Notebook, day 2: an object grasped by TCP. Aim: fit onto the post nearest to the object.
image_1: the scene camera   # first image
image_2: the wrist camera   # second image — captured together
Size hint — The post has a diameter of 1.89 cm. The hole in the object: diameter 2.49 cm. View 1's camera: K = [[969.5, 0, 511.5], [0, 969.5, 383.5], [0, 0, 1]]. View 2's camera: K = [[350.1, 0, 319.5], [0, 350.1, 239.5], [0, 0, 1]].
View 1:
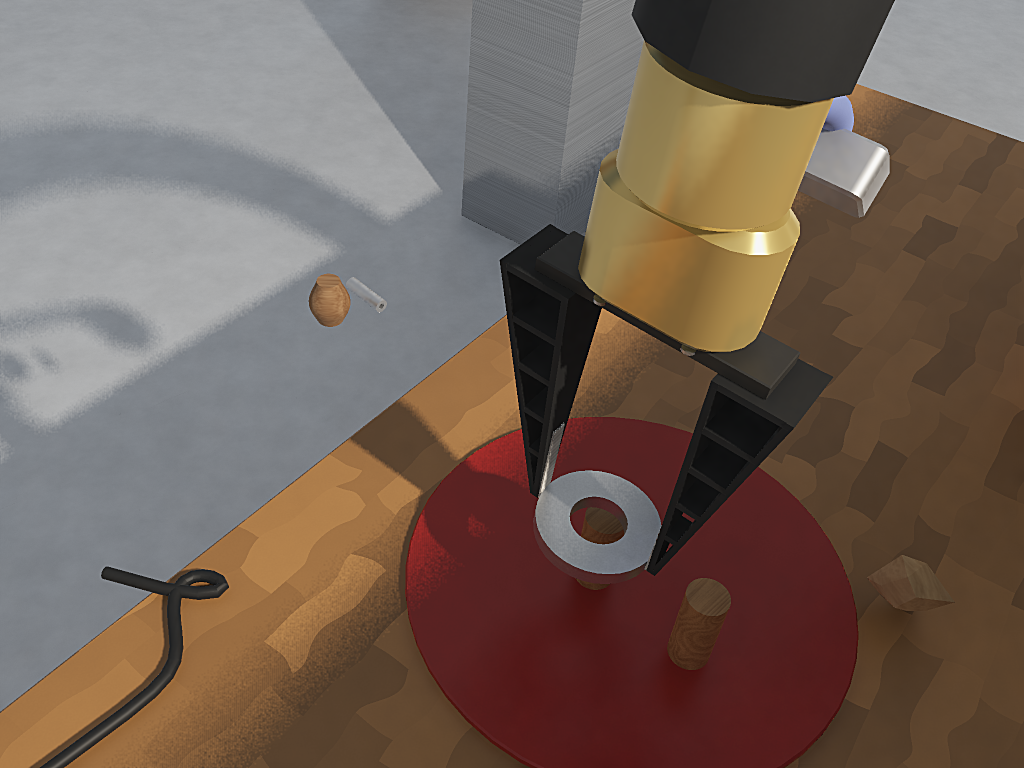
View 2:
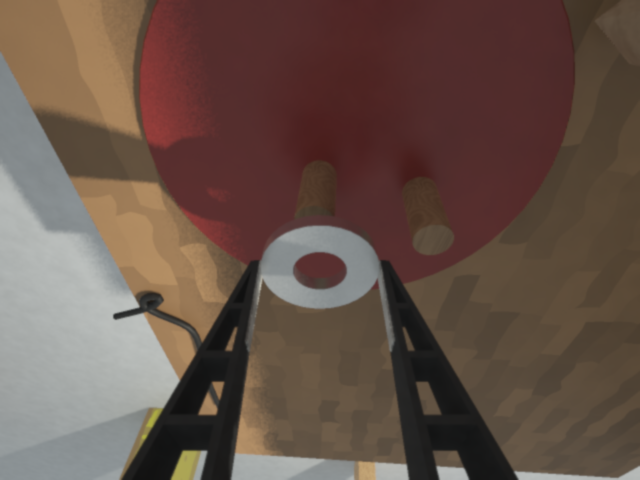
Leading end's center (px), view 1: (595,530)
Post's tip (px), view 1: (606,517)
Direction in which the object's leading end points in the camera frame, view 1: [-0.13, 0.70, 0.70]
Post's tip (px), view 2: (314,222)
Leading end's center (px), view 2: (320,260)
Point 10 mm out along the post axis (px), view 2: (312,236)
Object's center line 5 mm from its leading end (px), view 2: (320,267)
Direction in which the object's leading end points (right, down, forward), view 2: [0.00, -0.66, 0.75]
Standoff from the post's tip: 8 mm
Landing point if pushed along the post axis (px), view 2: (320,248)
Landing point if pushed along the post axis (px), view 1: (592,542)
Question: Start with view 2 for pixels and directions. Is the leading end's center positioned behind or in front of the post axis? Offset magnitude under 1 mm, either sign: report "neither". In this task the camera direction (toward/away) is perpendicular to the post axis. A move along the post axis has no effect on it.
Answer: Behind
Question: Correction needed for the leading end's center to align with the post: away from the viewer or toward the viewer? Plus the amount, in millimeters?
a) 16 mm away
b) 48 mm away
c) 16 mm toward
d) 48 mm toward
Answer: c
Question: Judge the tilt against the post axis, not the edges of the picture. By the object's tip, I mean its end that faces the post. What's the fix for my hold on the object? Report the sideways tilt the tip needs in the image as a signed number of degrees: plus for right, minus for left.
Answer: 3°
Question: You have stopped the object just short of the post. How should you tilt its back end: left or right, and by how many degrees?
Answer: Left, 3°
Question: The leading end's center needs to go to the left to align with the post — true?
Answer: Yes
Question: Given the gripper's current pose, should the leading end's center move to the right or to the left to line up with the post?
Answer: Left
